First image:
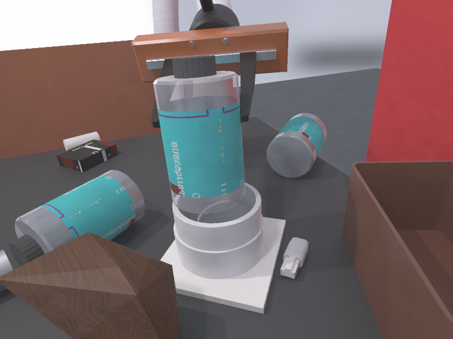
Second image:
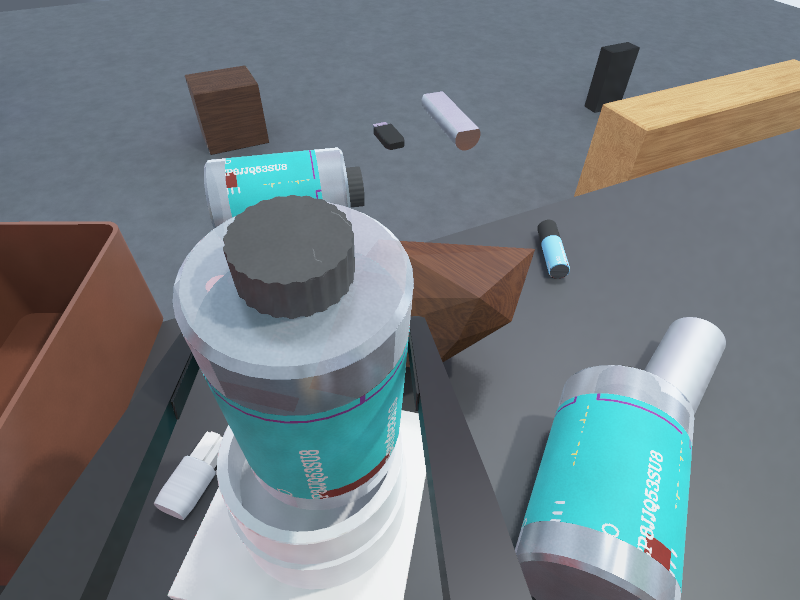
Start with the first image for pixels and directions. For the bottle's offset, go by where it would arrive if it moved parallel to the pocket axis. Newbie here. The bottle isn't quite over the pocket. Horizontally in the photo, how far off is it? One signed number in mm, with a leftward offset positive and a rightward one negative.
+6 mm
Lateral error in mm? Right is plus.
-6 mm
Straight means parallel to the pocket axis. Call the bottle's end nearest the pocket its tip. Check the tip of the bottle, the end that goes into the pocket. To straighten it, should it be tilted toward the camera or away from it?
Away from it
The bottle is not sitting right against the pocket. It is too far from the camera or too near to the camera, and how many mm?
Too near to the camera, by 2 mm.
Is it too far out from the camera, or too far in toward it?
Too far in toward the camera, 2 mm.
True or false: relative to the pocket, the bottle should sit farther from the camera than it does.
True
